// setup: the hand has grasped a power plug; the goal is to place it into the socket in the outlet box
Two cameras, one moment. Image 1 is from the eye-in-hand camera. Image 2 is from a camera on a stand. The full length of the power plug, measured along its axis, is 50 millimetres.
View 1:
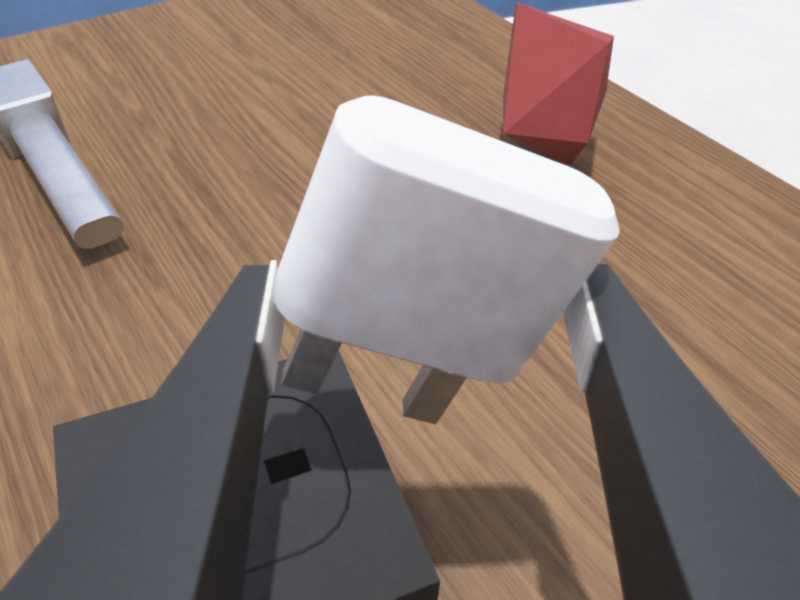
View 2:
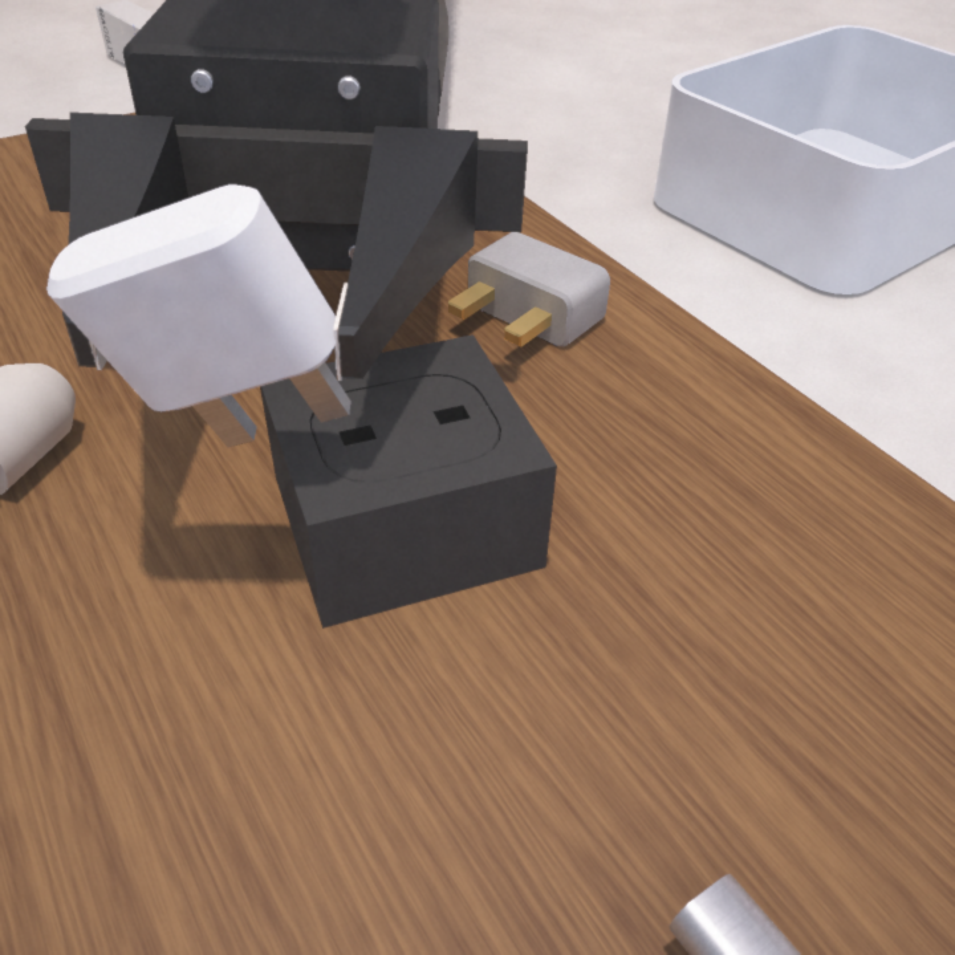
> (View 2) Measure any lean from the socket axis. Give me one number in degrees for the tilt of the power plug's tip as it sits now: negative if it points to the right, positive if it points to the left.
-22.3°
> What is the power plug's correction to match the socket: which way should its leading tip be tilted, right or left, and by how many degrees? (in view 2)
Left, 22.3 degrees
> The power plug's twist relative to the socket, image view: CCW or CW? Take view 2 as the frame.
CW
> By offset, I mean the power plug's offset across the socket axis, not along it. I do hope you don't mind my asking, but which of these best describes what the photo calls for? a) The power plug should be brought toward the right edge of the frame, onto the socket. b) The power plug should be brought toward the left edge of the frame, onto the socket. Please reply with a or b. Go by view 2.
a
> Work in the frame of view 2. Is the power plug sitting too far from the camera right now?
No
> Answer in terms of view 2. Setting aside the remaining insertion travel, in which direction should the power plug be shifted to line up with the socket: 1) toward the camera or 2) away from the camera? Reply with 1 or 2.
2
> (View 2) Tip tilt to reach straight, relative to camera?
2.5° toward the camera.
